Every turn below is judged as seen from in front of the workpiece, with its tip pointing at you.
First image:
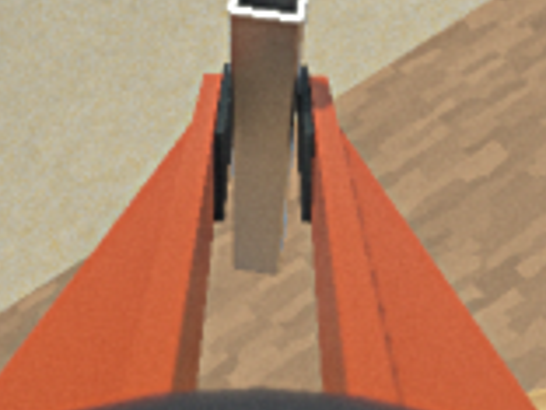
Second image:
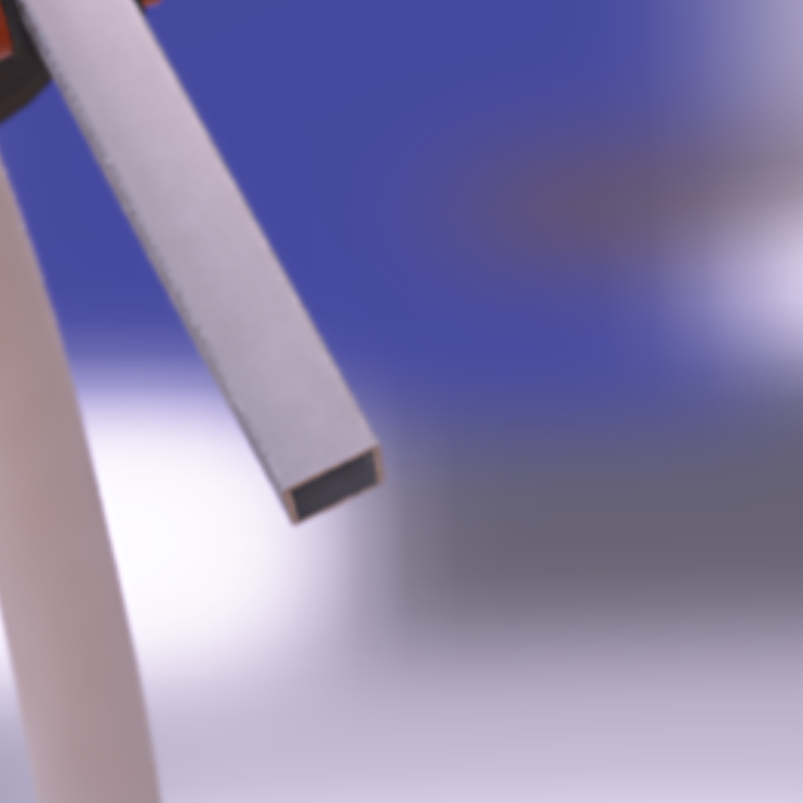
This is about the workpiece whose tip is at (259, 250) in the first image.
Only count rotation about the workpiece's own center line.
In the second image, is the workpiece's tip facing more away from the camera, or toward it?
Toward
